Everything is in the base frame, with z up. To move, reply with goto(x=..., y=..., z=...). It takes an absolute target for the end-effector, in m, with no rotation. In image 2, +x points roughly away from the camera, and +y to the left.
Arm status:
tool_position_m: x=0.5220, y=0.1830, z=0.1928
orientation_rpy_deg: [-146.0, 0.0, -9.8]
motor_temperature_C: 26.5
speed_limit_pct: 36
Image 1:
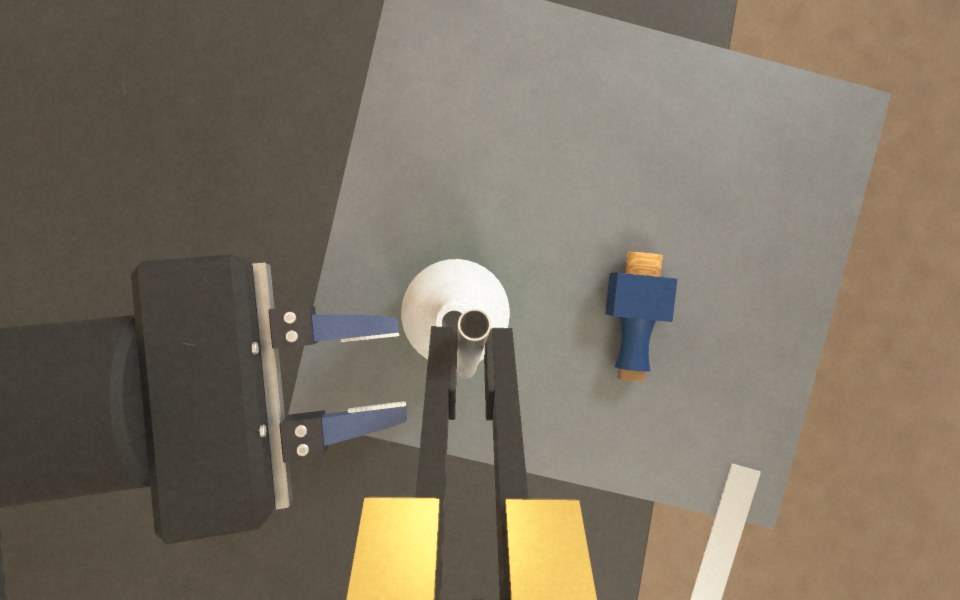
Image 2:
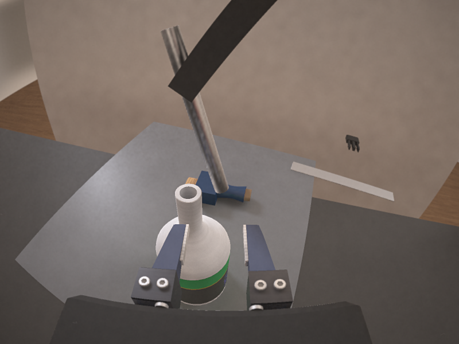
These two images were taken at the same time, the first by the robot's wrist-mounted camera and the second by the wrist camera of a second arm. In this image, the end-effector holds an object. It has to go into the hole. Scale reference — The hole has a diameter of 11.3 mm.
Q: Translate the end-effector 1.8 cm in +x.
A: goto(x=0.5400, y=0.1830, z=0.1928)
